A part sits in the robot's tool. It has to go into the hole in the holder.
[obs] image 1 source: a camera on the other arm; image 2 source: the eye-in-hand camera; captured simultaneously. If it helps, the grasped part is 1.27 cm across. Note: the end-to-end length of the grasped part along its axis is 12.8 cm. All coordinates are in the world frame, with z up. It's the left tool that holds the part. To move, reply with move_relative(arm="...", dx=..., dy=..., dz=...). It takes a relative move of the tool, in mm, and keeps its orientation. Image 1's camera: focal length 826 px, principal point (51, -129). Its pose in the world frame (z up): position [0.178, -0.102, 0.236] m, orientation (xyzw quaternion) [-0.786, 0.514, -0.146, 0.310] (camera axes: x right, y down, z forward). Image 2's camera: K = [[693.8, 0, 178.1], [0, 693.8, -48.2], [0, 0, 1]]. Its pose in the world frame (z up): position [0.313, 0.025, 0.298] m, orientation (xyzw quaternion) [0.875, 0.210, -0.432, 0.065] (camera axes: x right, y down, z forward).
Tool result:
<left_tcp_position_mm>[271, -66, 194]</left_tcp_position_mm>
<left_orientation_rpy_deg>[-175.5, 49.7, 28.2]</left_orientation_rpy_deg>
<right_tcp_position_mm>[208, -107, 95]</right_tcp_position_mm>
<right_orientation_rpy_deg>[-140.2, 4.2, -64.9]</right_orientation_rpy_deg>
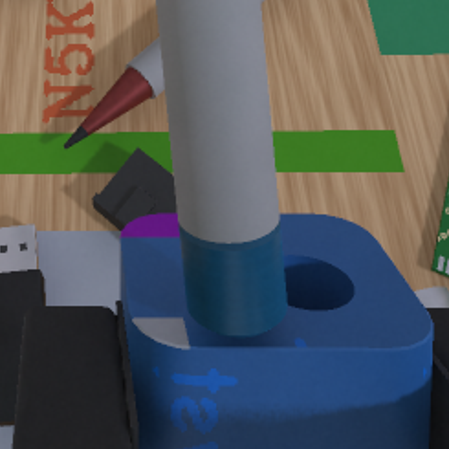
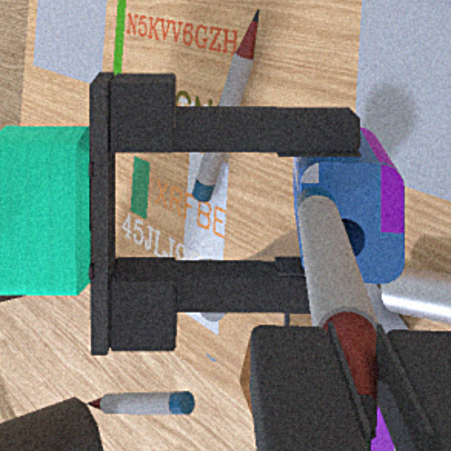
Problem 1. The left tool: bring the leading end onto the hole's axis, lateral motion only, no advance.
move_relative(arm="left", dx=11, dy=-7, dz=-8)
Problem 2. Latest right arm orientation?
[-140.2, 4.2, -64.9]
